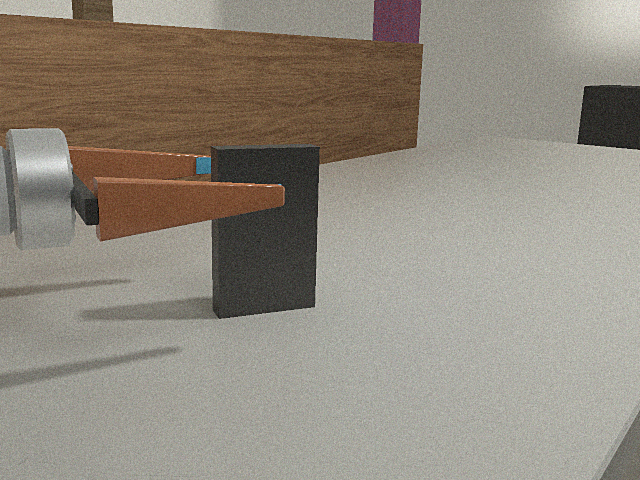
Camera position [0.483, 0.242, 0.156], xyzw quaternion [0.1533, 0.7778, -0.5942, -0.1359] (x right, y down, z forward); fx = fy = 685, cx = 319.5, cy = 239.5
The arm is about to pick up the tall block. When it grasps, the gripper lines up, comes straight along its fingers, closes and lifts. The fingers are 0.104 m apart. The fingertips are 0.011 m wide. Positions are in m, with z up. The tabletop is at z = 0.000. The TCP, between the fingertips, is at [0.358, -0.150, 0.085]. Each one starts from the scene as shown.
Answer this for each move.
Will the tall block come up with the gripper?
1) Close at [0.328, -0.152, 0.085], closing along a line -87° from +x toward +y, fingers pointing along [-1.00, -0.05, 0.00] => Yes
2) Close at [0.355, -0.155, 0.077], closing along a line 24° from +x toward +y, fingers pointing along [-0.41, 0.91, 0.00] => No
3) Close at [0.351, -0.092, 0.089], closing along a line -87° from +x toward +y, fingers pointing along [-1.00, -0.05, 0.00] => No
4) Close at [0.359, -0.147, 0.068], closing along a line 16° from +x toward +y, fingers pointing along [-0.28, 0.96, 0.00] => No
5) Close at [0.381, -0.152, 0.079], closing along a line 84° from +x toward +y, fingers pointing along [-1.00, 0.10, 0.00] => No
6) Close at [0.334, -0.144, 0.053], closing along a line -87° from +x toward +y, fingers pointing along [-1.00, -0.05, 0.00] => Yes
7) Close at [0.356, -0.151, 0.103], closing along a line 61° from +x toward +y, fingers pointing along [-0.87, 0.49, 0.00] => Yes
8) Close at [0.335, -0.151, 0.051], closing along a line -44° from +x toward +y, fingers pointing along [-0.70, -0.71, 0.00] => Yes
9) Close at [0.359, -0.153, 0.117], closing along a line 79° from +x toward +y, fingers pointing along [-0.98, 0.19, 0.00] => No
